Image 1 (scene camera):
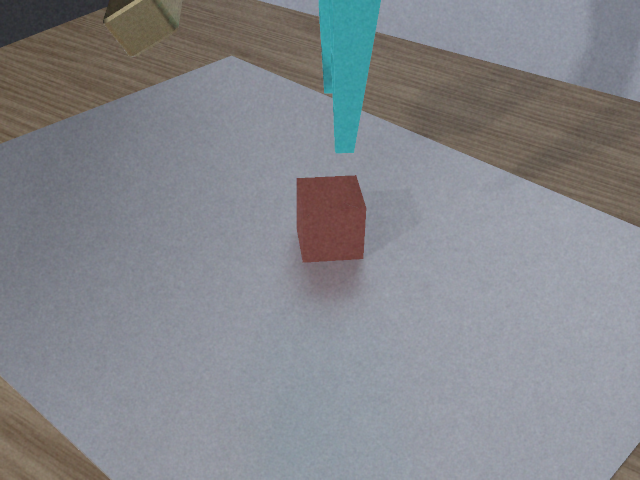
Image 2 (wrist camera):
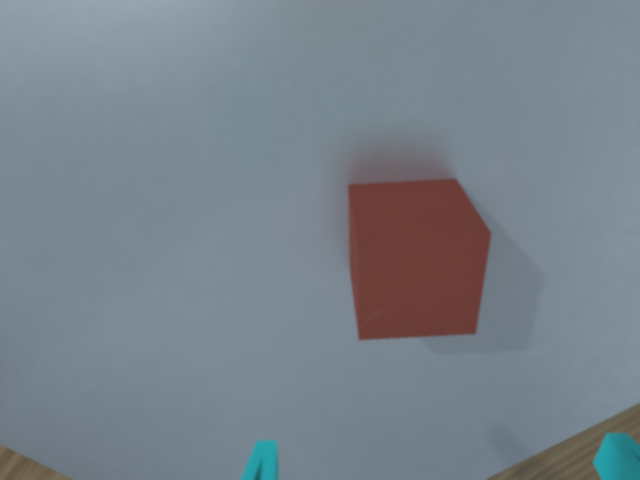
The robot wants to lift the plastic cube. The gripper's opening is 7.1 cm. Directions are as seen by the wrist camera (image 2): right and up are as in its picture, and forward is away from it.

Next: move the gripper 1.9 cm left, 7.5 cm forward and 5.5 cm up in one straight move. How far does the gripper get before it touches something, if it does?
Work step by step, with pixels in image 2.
Path of the gripper's tip: (439, 451) to (340, 217)
Height above the table: 9.4 cm to 0.1 cm
After 5.7 cm, a finger hits the plastic cube at (481, 295).
Answer: About 5.7 cm

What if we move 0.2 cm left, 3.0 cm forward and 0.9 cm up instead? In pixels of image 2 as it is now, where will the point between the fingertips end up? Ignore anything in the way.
(406, 372)

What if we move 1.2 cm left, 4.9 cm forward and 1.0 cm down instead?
(363, 416)

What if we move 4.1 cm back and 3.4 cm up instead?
(516, 330)

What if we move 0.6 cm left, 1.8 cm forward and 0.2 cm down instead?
(399, 427)

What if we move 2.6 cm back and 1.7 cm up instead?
(478, 418)
